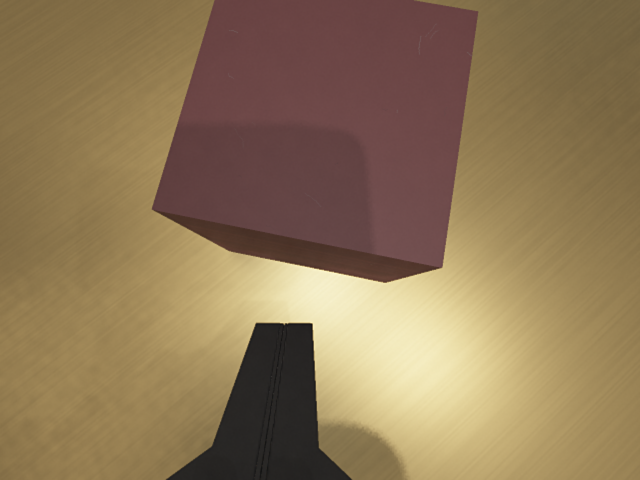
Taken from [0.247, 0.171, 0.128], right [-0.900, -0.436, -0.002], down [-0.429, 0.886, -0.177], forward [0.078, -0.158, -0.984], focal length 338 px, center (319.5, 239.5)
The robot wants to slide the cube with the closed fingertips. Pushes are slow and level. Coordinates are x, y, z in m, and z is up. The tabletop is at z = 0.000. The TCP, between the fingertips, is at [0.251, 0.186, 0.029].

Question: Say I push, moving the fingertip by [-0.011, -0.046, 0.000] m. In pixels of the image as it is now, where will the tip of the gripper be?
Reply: [386, 215]

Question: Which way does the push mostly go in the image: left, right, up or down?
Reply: up

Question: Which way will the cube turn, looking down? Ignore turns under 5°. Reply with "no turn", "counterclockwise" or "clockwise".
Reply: counterclockwise

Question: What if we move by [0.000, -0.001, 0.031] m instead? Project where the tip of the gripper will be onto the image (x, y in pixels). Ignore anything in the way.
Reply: [270, 356]

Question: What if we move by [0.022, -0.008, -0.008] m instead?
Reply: [237, 283]

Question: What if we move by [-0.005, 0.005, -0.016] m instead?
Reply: [296, 356]

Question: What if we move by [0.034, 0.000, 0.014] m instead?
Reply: [158, 287]

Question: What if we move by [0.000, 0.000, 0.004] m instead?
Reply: [283, 343]

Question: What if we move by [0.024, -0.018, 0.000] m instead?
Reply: [241, 247]
